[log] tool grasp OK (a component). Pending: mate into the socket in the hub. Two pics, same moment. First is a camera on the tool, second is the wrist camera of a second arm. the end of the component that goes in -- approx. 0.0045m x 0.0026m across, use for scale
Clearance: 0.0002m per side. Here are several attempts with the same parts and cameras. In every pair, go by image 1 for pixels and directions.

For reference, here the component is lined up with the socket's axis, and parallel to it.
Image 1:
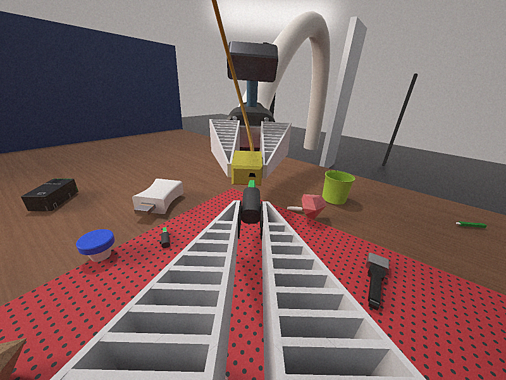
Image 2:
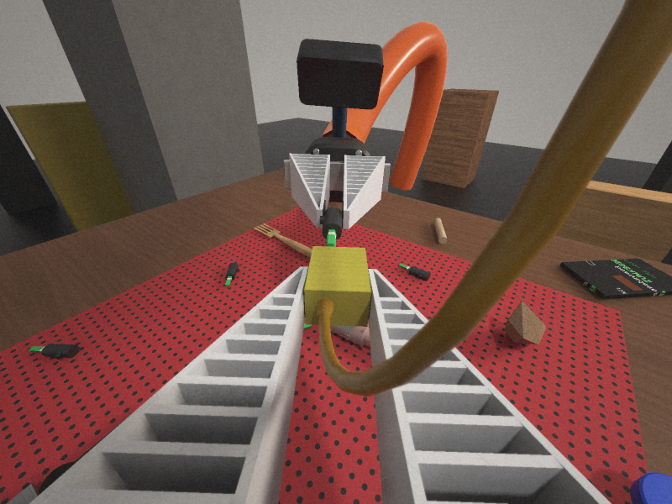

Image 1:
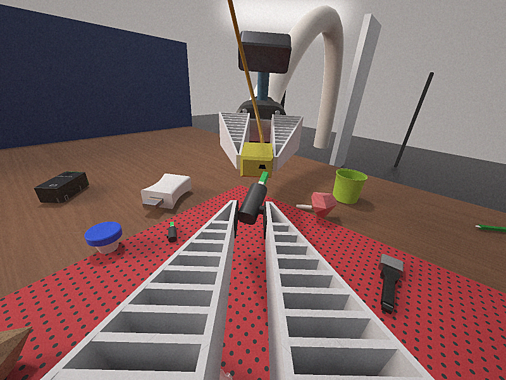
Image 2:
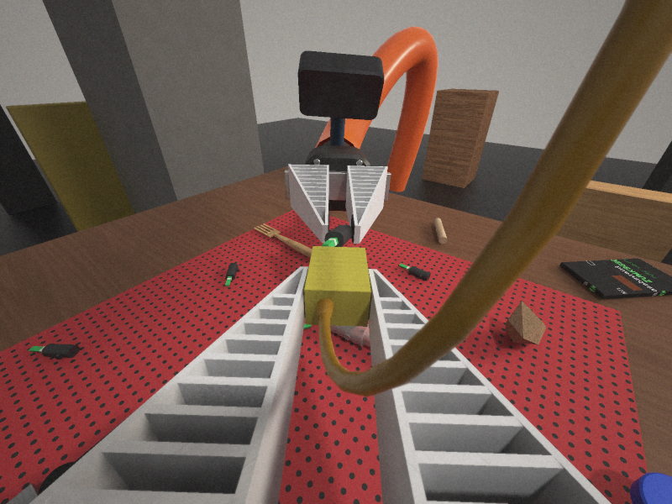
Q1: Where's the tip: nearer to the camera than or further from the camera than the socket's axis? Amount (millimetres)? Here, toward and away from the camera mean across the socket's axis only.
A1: 0.3 mm further
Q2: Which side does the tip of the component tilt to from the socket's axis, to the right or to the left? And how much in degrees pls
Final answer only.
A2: 15° right
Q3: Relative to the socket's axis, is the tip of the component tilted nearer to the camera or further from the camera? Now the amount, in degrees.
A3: 14° nearer
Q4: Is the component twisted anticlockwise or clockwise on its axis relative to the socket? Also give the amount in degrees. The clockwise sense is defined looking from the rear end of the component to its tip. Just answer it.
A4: 2° clockwise

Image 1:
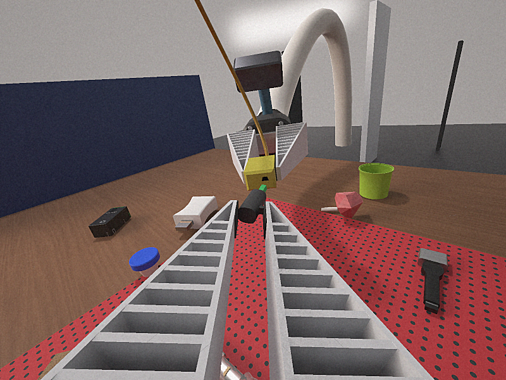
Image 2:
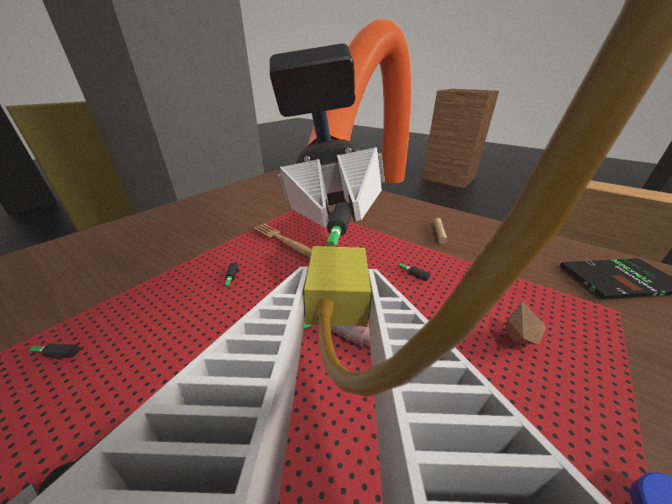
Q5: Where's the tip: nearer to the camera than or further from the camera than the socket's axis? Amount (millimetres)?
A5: 0.0 mm
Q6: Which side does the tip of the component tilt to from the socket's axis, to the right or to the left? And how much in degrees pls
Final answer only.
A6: 10° right
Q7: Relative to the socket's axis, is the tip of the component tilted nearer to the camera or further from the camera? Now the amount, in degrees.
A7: 2° further
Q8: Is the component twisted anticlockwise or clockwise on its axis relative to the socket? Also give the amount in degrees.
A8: 12° clockwise

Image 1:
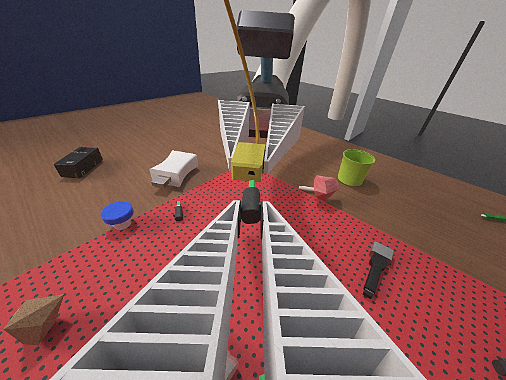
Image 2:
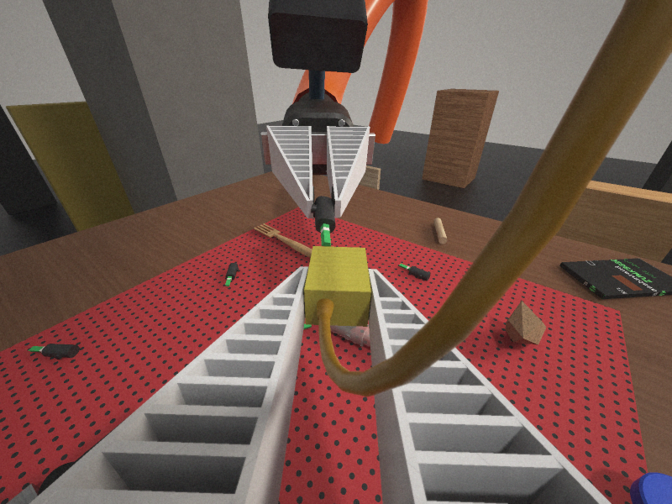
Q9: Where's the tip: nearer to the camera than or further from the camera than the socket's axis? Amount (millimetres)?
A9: 0.7 mm nearer
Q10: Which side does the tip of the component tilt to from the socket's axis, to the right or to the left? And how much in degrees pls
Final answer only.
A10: 4° left
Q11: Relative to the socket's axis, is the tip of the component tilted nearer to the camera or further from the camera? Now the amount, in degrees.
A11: 11° further
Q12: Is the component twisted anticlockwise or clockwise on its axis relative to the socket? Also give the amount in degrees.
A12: 13° anticlockwise

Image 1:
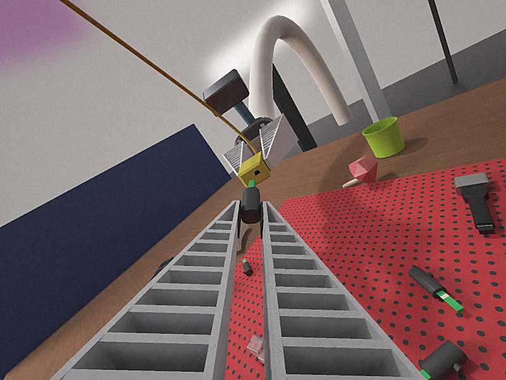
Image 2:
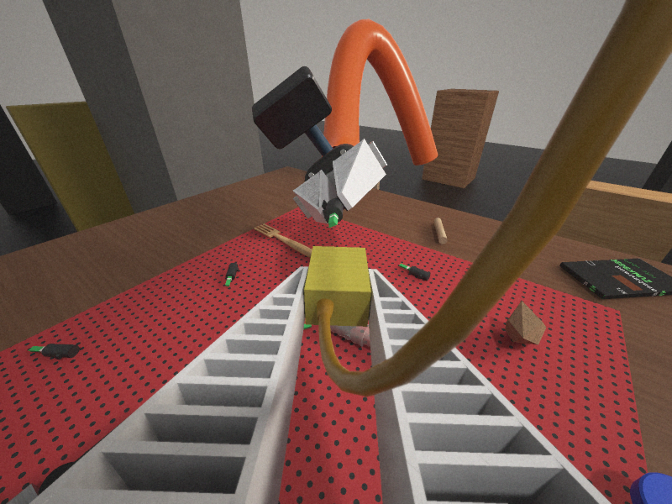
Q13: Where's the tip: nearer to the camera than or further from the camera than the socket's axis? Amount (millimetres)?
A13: 2.6 mm nearer
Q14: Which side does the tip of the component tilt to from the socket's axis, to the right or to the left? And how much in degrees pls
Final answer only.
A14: 4° left
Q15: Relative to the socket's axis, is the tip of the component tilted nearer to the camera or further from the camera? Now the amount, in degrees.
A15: 5° nearer
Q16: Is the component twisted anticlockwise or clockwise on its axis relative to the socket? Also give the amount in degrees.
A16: 26° clockwise

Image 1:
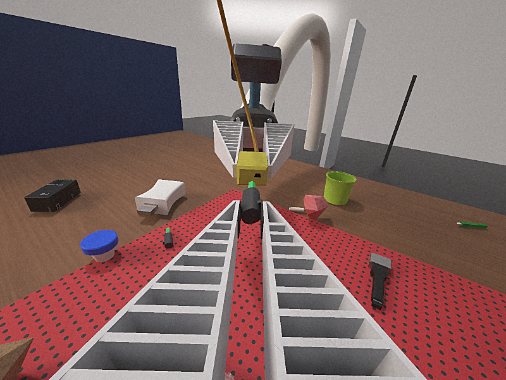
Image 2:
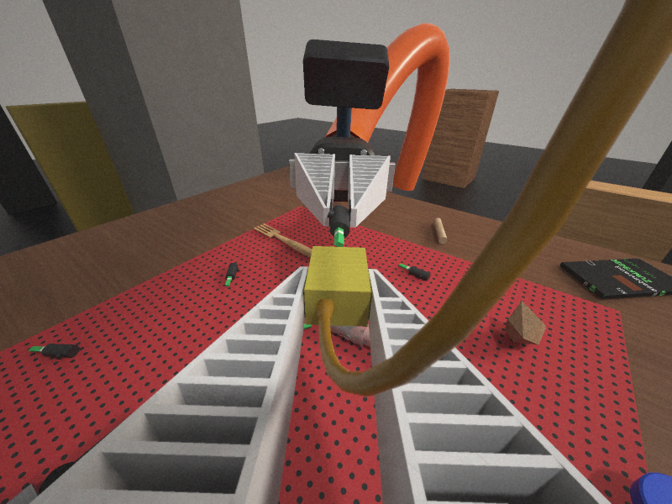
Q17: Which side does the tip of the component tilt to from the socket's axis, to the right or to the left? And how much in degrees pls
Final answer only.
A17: 1° left
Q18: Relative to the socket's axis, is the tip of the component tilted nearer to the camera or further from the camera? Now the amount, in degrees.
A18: 1° further
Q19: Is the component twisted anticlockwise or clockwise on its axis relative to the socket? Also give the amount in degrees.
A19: 26° anticlockwise
